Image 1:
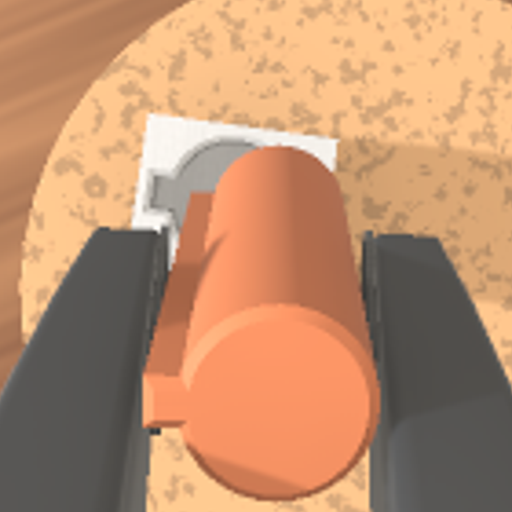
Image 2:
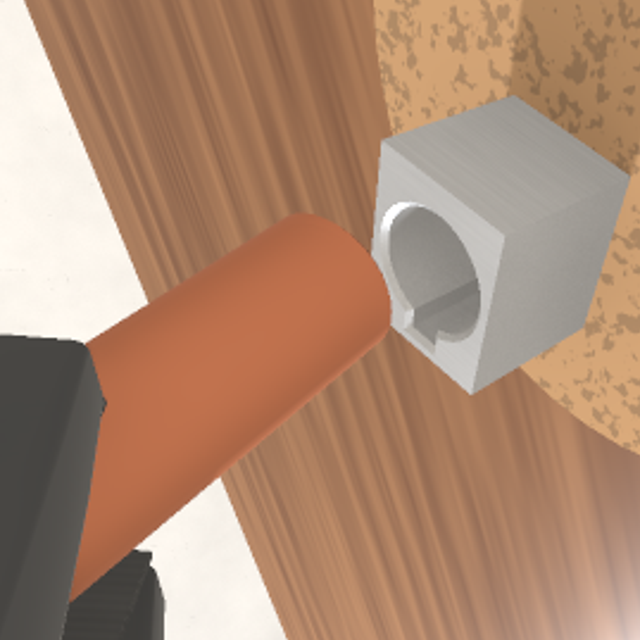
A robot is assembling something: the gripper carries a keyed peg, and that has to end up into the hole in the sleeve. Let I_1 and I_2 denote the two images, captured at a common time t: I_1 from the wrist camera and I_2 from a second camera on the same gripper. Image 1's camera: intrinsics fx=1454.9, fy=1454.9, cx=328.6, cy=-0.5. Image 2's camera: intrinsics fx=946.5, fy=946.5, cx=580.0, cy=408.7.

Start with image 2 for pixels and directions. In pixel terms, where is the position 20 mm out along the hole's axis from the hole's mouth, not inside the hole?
[298, 335]
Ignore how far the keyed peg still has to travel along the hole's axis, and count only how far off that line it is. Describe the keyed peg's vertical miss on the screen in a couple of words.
Too far up
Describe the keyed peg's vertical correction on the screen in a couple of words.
Move it down
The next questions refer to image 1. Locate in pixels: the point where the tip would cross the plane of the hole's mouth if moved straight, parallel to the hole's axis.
[274, 206]
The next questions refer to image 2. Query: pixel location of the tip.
[335, 278]
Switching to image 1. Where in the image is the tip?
[278, 208]
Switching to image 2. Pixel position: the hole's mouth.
[428, 274]
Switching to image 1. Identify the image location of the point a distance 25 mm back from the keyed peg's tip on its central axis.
[278, 261]
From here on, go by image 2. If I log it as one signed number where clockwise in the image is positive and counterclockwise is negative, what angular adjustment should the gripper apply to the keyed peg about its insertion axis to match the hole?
6°
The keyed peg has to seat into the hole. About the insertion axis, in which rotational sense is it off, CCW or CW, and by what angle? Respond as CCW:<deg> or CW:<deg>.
CCW:6
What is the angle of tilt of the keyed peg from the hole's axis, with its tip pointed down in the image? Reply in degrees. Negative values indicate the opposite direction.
-10
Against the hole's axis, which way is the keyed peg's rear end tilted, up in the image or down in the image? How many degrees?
10 deg down
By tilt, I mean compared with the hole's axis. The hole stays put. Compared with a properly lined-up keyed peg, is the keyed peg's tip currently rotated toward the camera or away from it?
The tip is rotated 8° away from the camera.
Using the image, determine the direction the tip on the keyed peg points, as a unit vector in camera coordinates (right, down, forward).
[0.47, -0.57, 0.68]
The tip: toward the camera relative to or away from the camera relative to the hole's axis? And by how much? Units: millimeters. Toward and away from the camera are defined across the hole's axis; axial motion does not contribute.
4.4 mm toward
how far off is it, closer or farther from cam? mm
closer, 4.4 mm
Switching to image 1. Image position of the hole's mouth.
[232, 202]
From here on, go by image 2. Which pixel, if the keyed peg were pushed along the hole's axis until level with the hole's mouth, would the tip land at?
[432, 236]
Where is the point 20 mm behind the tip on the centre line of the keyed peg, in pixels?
[206, 373]
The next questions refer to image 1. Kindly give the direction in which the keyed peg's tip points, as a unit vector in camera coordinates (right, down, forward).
[-0.03, -0.10, 0.99]
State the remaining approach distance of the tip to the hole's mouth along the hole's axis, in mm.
14.9 mm
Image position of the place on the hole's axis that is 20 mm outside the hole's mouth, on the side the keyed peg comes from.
[232, 204]
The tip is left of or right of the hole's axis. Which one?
right
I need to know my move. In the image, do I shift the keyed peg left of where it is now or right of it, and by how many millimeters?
Left of it, 6.0 mm
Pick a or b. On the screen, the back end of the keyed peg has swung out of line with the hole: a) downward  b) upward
a
